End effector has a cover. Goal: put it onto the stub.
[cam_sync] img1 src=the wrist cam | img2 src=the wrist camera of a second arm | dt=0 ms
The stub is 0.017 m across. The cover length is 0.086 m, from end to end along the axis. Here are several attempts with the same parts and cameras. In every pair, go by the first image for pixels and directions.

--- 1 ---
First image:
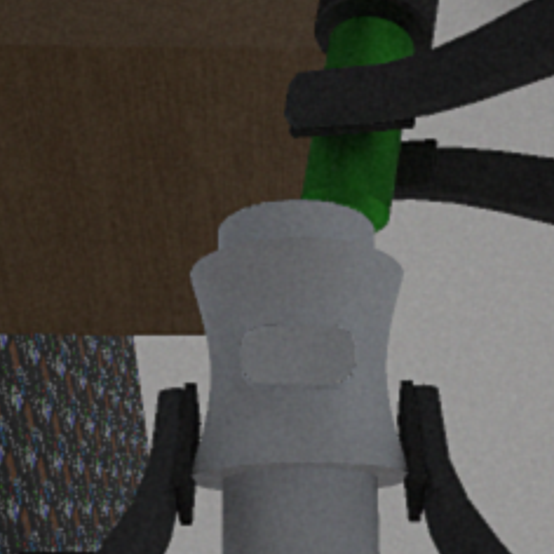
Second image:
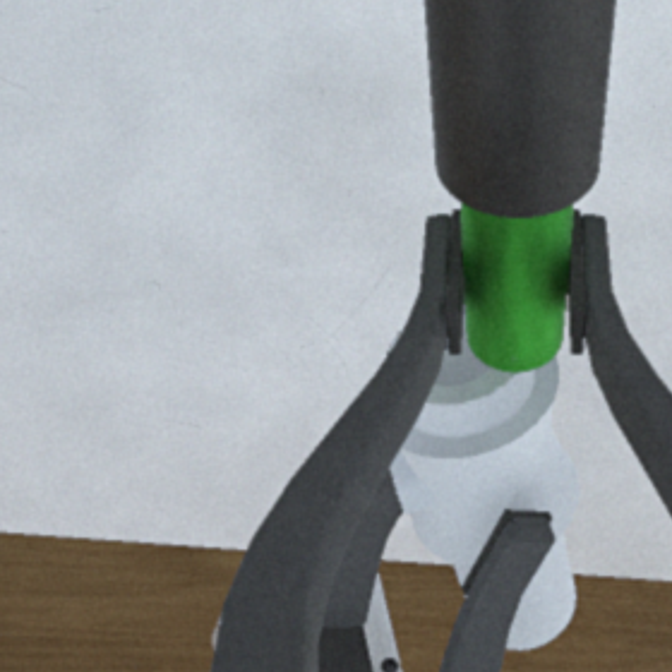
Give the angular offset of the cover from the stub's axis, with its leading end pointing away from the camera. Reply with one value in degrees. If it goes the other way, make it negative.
-6
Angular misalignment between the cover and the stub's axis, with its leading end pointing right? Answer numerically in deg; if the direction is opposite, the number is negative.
-10
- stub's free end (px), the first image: x=342, y=222
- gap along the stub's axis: 8.5 mm

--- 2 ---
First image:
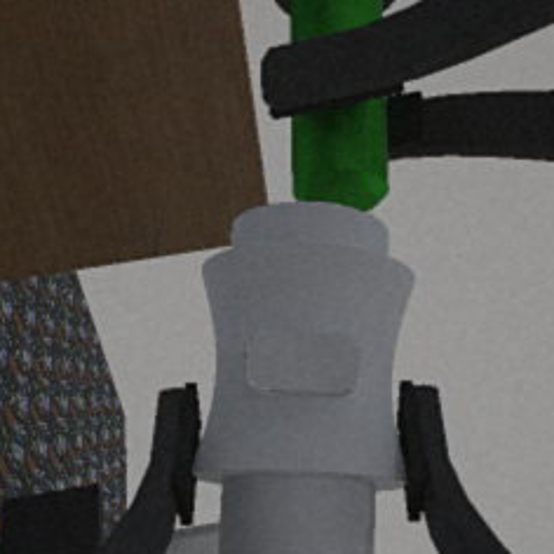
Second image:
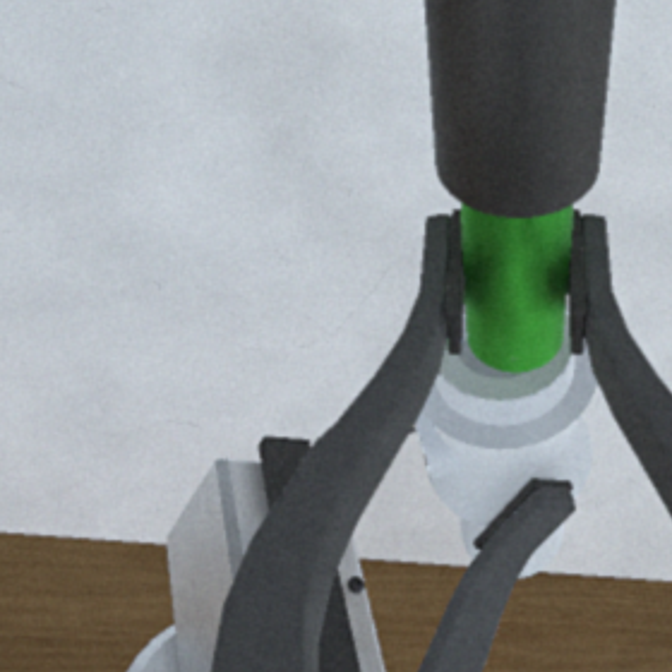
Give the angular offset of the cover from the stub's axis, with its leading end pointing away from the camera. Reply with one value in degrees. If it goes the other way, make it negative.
-3
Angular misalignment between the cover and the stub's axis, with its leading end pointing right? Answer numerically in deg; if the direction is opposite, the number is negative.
+3
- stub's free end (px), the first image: x=340, y=202
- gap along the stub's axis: 5.5 mm

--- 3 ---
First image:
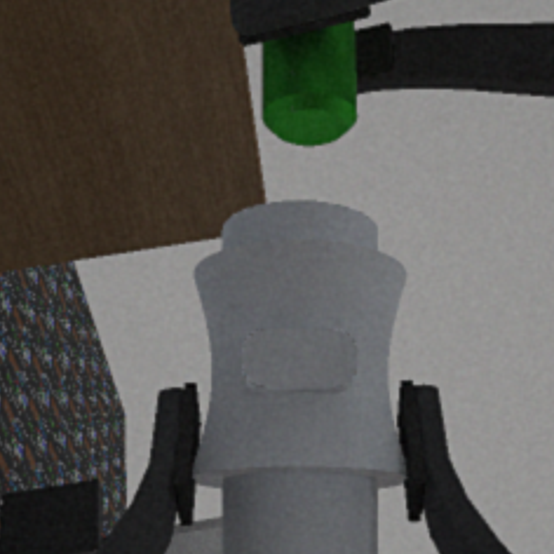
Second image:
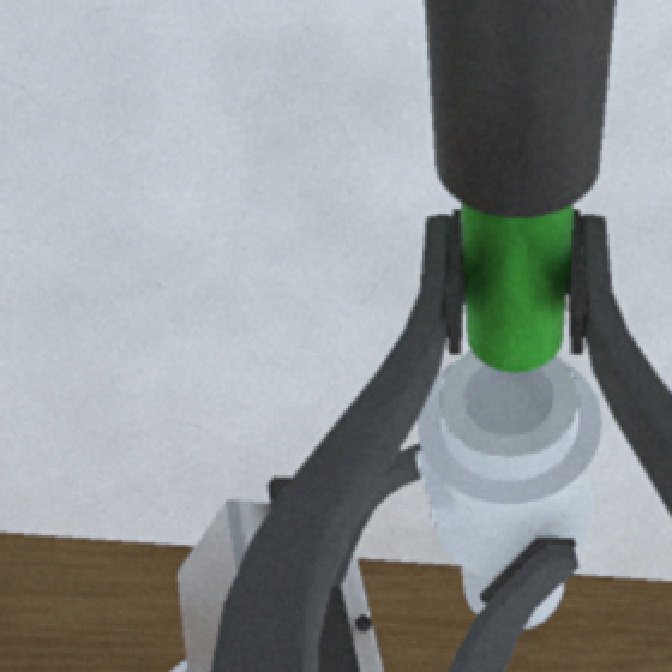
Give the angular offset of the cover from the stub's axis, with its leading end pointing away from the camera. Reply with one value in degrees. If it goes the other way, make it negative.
-1
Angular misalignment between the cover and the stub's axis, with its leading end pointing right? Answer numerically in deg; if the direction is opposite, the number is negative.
+1
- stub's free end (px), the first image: x=310, y=128
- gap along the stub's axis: 19.6 mm

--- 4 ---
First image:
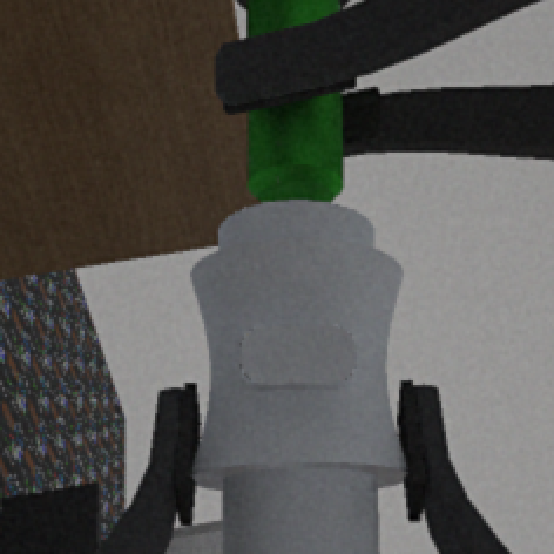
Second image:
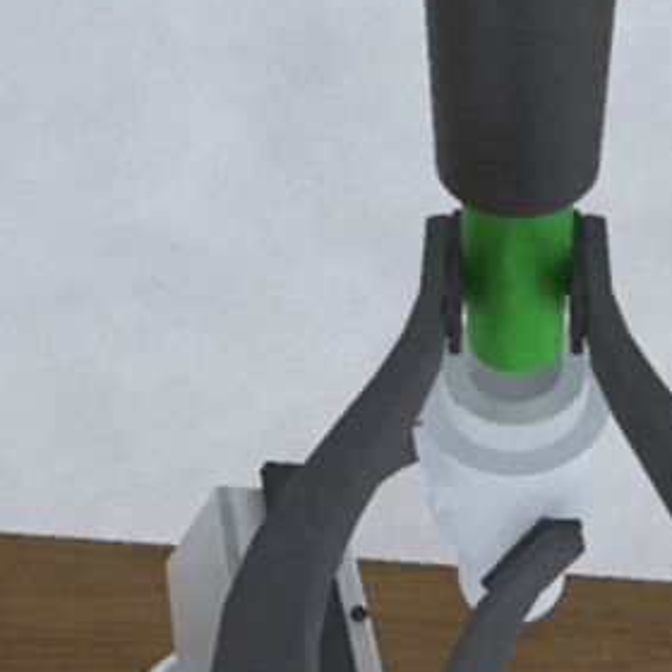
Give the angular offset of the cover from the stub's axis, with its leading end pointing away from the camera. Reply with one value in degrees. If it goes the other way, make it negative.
0
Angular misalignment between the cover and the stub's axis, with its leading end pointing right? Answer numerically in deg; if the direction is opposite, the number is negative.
0
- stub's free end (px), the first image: x=296, y=197
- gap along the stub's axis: 6.6 mm
